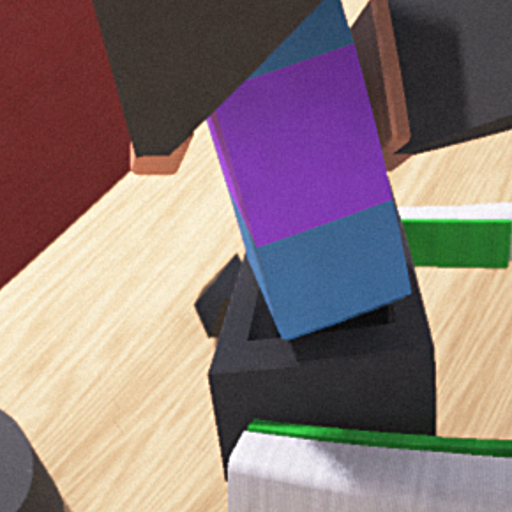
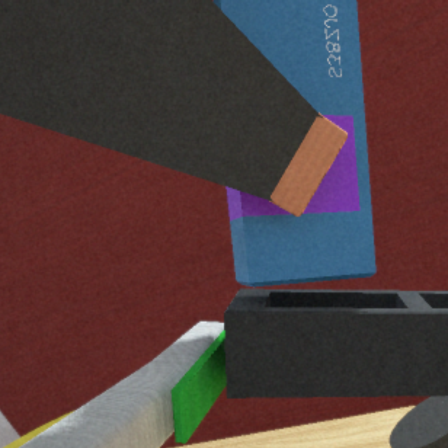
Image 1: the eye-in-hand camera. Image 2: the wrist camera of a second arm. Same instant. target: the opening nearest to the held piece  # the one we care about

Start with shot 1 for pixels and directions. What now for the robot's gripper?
Swing the held piece's tail end 5.7° right and 4.6° farther from the camera, pivoting on its tip. Roll it 14.9° clockwise, as seen from its tail end. Move the held piece 7.1 mm farther from the camera. Then push it straight in.
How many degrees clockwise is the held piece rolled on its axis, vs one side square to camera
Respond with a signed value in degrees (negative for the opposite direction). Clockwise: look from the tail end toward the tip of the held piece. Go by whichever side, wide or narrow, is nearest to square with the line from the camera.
-8.6
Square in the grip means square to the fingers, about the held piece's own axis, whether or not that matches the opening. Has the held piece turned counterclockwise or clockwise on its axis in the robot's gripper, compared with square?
Clockwise
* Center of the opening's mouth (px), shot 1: (322, 287)
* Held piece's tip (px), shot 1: (322, 279)
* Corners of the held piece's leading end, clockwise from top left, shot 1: (255, 262), (347, 230), (403, 298), (289, 339)
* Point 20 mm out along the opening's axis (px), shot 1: (305, 166)
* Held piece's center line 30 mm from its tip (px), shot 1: (270, 88)
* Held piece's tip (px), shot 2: (305, 280)
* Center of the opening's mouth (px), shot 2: (335, 299)
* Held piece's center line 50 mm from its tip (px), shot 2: (284, 52)
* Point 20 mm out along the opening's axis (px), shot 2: (336, 212)
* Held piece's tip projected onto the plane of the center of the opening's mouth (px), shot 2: (305, 299)
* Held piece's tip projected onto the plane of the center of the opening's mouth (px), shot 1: (325, 305)
